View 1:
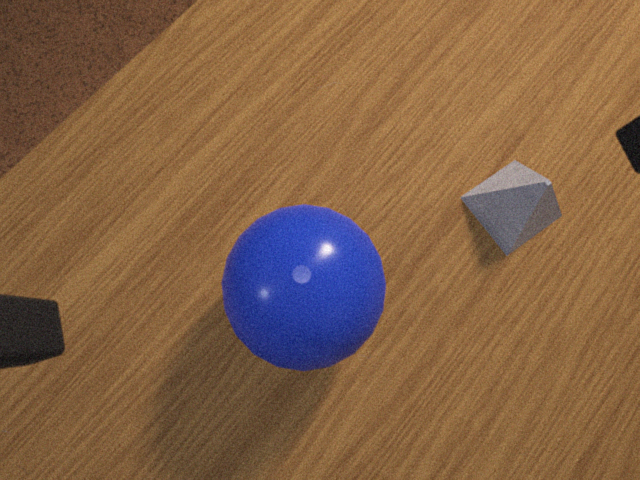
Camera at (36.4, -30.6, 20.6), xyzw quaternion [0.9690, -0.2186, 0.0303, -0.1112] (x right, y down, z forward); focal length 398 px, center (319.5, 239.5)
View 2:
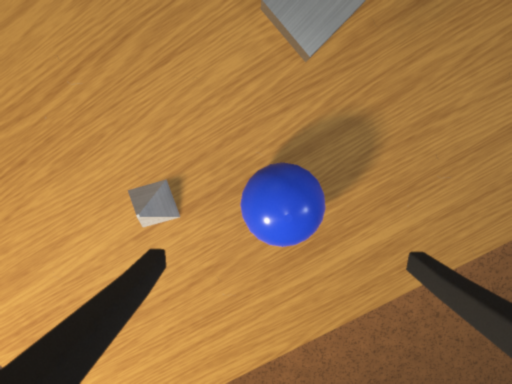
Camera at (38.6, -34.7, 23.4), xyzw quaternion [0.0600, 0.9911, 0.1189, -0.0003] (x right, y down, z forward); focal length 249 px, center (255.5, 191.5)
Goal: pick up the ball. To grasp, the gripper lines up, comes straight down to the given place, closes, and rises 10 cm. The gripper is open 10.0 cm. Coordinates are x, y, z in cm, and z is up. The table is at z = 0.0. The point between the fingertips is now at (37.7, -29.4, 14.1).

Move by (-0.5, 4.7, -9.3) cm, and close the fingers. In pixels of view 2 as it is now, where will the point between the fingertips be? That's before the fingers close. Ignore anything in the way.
(283, 254)

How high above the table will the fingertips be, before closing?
4.8 cm

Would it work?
No

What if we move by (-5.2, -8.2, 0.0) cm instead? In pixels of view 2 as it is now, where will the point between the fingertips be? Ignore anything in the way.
(421, 20)

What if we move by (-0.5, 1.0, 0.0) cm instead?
(302, 279)

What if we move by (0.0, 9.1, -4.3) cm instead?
(291, 351)

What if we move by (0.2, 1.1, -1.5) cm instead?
(281, 265)

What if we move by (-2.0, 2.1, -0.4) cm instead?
(336, 293)

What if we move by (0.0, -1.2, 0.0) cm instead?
(285, 233)

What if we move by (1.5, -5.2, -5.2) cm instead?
(240, 134)
